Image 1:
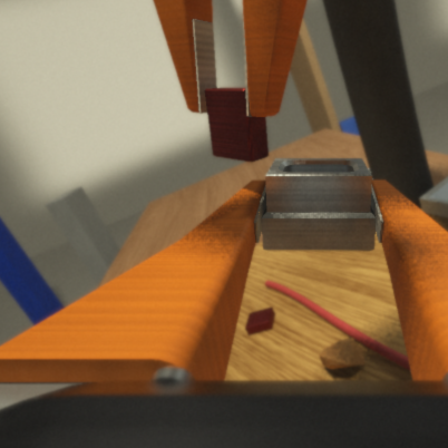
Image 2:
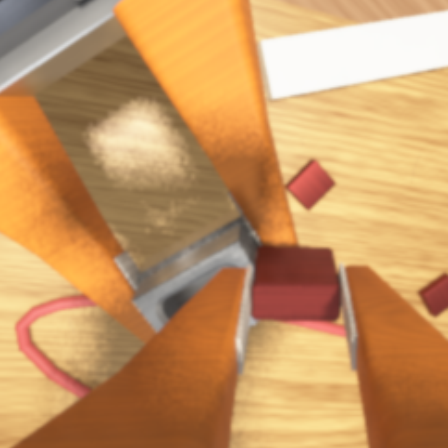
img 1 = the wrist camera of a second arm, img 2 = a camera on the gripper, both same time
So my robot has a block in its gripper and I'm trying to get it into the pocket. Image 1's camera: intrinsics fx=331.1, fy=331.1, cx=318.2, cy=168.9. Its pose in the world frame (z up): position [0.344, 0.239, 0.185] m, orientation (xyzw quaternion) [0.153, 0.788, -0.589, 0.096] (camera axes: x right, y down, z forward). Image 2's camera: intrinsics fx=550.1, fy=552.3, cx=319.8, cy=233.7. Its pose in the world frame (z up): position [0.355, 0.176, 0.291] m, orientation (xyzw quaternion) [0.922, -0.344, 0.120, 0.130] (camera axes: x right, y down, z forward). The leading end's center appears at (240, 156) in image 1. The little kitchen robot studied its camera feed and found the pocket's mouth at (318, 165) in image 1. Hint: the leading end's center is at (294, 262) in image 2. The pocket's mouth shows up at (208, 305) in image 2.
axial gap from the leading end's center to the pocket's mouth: 3.1 mm
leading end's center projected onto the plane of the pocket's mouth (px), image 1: (241, 165)
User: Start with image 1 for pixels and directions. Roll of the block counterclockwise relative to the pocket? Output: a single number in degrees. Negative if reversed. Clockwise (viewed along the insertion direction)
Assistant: -33.0
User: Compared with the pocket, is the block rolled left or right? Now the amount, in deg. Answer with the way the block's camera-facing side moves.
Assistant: 33.0° left
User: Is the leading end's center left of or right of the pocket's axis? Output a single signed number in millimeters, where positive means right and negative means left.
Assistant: -25.2
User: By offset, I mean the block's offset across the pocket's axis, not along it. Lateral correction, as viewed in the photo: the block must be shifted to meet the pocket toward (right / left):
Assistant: Right
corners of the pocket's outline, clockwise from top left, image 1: (285, 160), (351, 160), (356, 171), (281, 171)
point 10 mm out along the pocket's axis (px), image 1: (318, 135)
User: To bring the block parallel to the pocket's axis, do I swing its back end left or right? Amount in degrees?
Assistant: 2.0° right
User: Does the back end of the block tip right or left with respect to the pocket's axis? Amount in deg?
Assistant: 2.0° left
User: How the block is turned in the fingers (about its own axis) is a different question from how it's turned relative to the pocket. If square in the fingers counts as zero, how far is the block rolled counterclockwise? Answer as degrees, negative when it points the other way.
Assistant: -3.1
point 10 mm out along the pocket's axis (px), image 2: (202, 326)
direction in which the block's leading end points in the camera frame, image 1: [0.03, 0.96, 0.28]
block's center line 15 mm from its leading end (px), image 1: (235, 109)
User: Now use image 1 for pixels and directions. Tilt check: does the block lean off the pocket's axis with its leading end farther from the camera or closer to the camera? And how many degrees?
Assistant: 1.0° farther
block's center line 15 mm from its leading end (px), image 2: (295, 289)
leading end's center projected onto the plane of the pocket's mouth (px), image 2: (294, 257)
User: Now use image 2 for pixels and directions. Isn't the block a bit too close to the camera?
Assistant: Yes
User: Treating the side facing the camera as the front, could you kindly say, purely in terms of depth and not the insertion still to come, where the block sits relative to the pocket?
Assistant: In front of it
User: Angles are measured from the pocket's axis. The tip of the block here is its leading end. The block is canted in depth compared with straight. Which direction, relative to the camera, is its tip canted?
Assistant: Away from the camera
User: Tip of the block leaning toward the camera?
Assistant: No
